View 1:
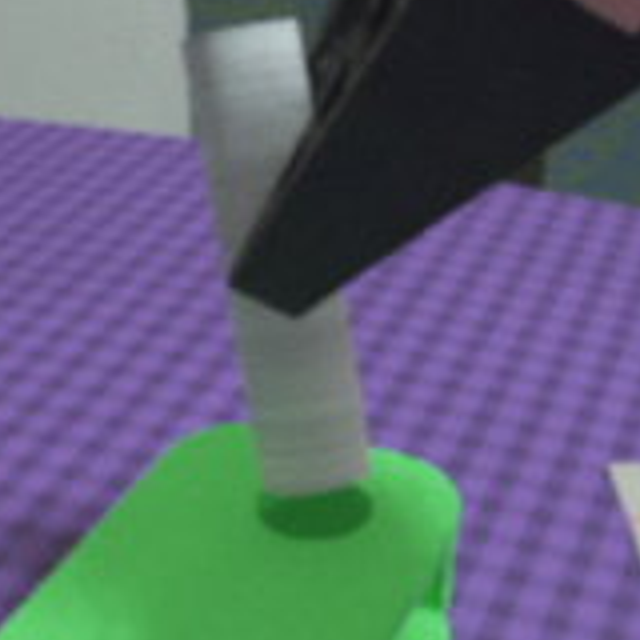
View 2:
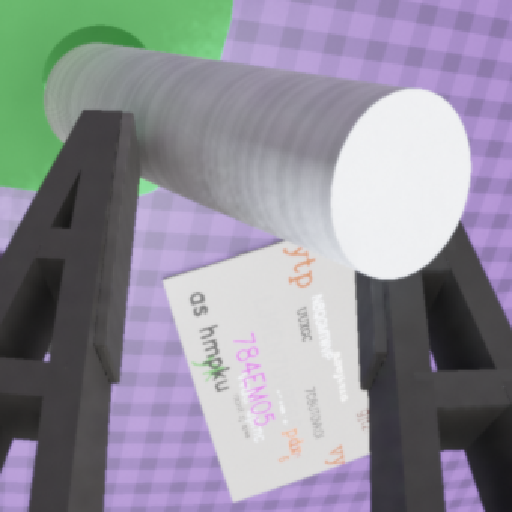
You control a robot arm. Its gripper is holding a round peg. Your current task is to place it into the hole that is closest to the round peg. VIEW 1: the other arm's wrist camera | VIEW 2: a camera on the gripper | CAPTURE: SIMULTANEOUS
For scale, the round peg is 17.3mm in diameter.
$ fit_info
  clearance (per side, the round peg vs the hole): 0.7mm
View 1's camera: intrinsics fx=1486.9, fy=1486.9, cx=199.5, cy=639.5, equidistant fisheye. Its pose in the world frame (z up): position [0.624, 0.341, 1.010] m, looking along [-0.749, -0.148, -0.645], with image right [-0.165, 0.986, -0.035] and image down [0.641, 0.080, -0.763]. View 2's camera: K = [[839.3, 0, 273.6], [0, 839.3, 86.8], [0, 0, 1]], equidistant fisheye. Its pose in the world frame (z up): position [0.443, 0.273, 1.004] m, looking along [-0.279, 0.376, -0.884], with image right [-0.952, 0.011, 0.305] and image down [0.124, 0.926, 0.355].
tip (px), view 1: (316, 477)
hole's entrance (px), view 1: (313, 505)
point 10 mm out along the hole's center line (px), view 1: (314, 452)
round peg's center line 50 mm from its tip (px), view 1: (260, 156)
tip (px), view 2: (95, 97)
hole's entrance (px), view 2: (98, 79)
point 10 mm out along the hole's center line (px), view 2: (106, 102)
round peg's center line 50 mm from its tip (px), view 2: (281, 151)
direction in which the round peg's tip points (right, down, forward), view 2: [-0.58, -0.10, 0.81]
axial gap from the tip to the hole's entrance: 6.3 mm
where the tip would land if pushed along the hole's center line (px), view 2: (90, 83)
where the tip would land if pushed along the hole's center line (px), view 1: (316, 511)
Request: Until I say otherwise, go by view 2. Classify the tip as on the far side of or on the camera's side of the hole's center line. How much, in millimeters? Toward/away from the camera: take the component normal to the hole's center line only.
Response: far side, 0.3 mm
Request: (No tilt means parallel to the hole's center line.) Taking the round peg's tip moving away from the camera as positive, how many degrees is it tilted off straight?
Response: 8.5°
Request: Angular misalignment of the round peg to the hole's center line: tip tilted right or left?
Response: left
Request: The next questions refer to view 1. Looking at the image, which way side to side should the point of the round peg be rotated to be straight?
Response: Left
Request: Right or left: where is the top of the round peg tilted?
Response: left
